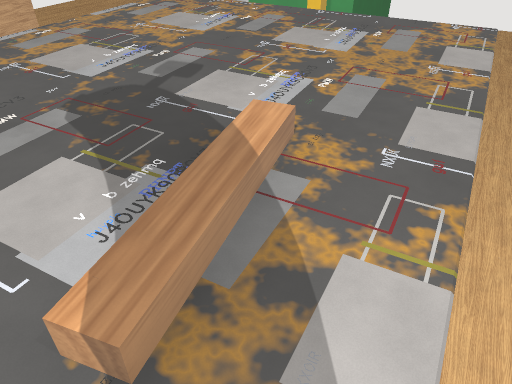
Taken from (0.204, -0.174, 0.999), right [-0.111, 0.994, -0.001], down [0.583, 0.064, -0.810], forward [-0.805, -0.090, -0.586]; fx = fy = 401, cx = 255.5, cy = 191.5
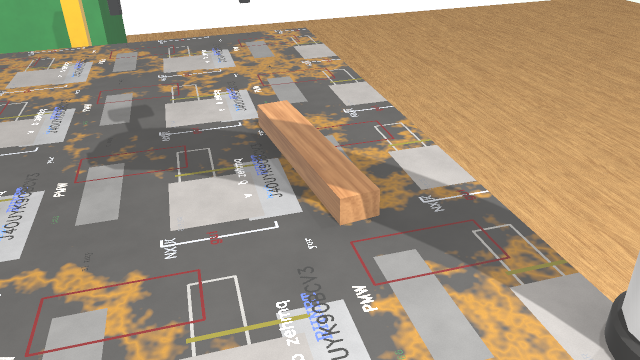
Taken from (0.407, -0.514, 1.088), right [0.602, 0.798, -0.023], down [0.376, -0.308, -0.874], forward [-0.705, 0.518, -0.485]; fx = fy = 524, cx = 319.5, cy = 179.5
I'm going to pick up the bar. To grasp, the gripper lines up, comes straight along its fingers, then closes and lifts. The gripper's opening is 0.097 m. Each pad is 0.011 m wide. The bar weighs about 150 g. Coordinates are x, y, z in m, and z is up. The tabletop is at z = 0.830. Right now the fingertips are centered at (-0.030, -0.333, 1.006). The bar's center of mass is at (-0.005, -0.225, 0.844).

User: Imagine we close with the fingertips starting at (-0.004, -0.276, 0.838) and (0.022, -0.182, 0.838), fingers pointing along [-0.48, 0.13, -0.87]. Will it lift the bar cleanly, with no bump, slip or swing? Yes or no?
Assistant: Yes
